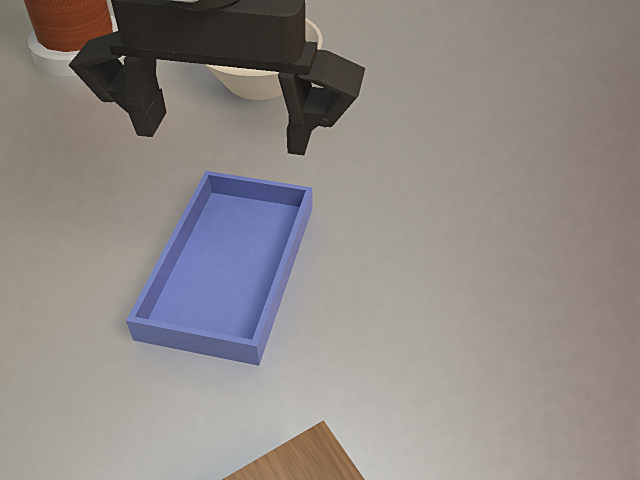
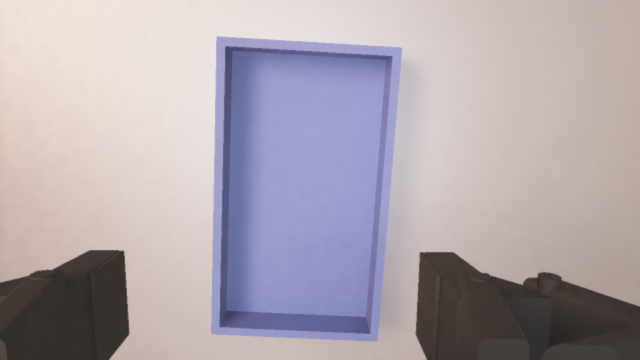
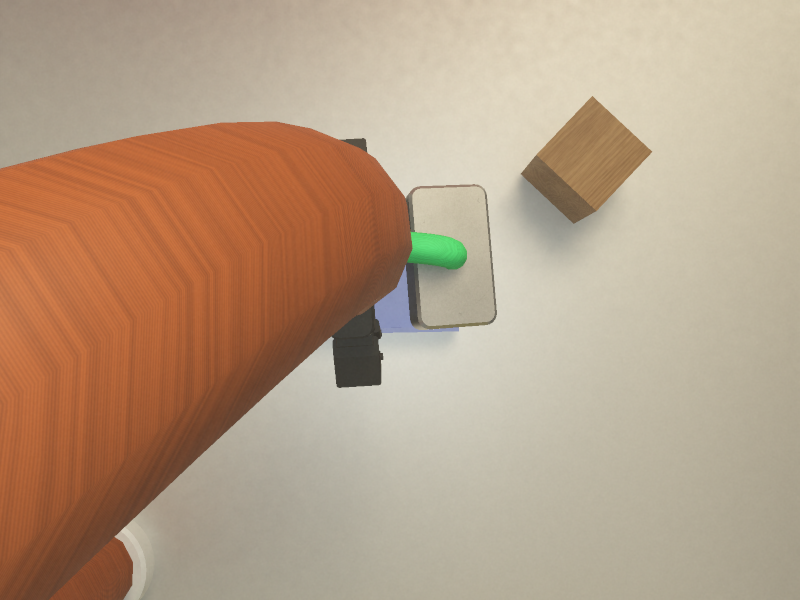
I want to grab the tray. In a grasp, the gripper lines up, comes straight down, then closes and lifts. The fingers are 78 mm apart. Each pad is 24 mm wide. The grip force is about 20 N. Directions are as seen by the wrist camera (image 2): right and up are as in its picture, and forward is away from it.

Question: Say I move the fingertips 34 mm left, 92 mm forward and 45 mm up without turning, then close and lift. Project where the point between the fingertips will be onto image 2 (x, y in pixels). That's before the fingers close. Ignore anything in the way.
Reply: [221, 148]

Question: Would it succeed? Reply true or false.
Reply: true

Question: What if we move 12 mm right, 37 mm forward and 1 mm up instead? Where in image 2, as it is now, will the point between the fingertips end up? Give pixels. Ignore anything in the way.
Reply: [319, 263]

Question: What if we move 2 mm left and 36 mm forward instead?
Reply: [278, 267]

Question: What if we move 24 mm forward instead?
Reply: [281, 274]

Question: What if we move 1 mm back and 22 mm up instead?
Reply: [272, 211]

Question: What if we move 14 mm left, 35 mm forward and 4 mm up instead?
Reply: [245, 255]

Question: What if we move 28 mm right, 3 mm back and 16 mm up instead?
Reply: [377, 234]

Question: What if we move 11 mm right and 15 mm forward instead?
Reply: [314, 280]

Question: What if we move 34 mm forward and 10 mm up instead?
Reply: [283, 240]
